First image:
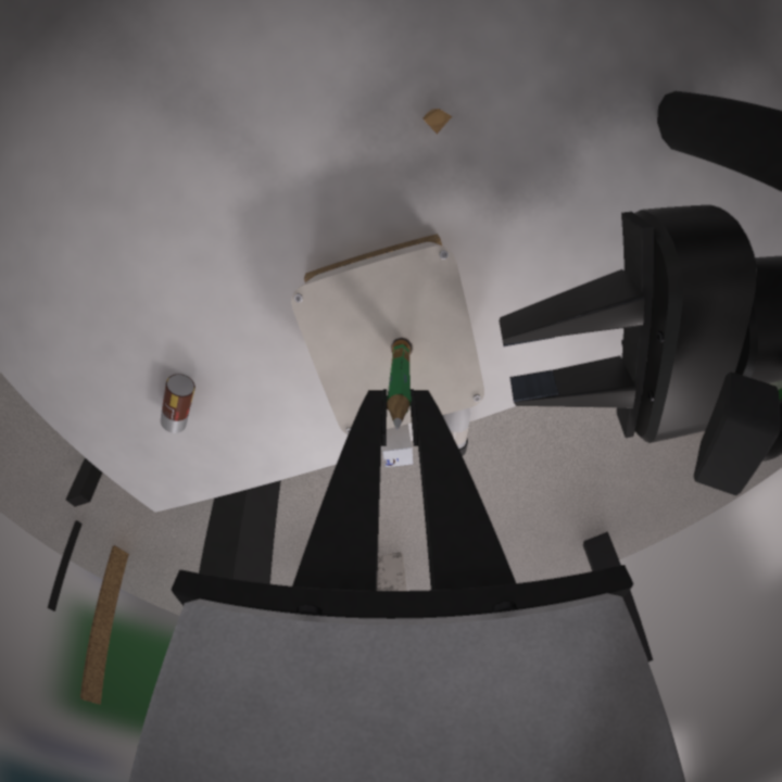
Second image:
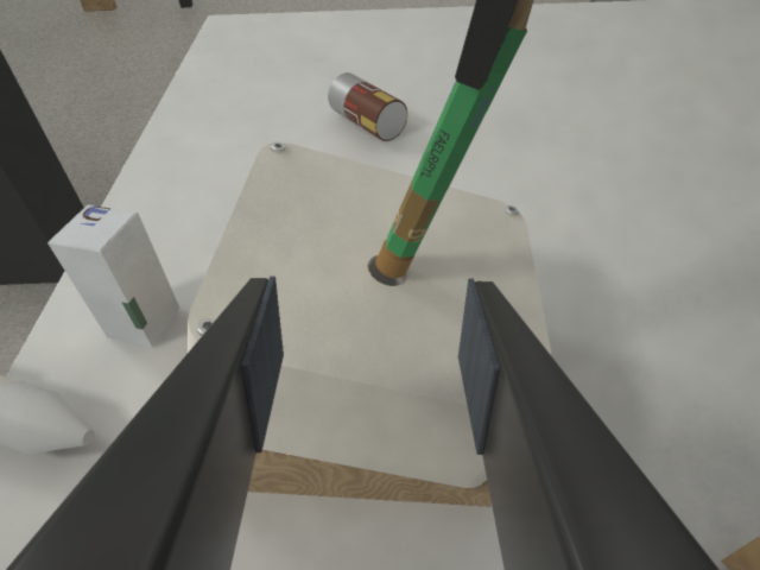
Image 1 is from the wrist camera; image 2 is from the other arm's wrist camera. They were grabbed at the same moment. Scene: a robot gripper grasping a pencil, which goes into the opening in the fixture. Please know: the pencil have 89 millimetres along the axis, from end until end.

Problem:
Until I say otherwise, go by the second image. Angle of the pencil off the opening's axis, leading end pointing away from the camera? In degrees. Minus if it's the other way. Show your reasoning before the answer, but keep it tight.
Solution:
Leading end at (390, 268)
50 mm back along its center line: (462, 115)
If it were straight, that would be at (451, 115)
The difference has a component of 3.7 px away from the camera
At about 2.02 px/mm, that's 3.7 / 2.02 = 1.8 mm
Its tail end leans asin(1.8 / 50) = 2° that way, so its leading end points toward the camera
Final answer: -2

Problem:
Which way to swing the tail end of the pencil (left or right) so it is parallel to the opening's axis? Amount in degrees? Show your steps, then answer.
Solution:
Leading end at (390, 268)
50 mm back along its center line: (462, 115)
If it were straight, that would be at (451, 115)
The difference has a component of 9.7 px right
At about 4.47 px/mm, that's 9.7 / 4.47 = 2.2 mm
Its tail end leans asin(2.2 / 50) = 3° that way, so its leading end points left
Final answer: left, 3°

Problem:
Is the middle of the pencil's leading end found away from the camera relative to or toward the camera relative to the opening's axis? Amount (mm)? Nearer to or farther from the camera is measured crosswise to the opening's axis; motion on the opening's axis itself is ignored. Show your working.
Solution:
The second image: leading end at (390, 268), opening at (388, 270)
The first image: leading end at (401, 347), opening at (401, 347)
Let g be the gap along the axis, d the offset away from the second image's camera, and s the offset to the right in the second image
s ≈ 0.3 mm
In the second image it looks 0.6 mm out along the axis: 0.73 g + 0.68 d = 0.6
In the first image it looks -0.5 mm across the axis (right is positive): -1.0 d + 0.01 s = -0.5
Solving: g = 0.4 mm, d = 0.5 mm
Final answer: away, 0.5 mm
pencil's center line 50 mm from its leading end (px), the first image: (399, 382)
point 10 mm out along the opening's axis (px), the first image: (402, 354)
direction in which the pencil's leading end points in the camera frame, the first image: [0.04, -0.40, 0.92]
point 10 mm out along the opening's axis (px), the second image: (398, 245)
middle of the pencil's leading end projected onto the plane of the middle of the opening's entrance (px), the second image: (389, 269)
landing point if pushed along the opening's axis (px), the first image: (401, 347)
